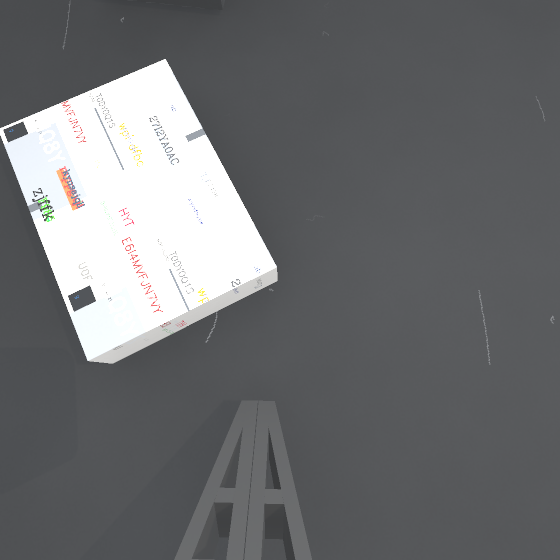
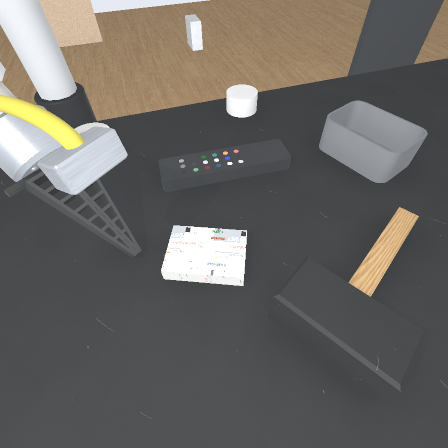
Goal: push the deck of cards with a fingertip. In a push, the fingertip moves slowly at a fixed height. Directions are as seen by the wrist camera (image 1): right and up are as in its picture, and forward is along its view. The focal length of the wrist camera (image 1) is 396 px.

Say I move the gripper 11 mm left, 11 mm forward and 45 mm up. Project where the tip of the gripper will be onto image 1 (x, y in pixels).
(228, 267)

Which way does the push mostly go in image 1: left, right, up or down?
up

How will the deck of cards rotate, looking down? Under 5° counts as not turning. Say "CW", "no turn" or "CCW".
CCW

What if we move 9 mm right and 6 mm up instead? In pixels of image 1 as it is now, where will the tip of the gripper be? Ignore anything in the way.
(289, 396)

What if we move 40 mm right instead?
(393, 415)

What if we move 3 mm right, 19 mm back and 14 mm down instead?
(265, 497)
